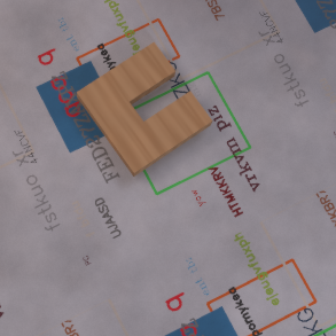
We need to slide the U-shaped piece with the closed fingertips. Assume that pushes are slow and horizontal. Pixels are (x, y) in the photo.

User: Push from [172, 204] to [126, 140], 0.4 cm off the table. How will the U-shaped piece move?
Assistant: It slides, and turns clockwise by about 20° (seen from above).
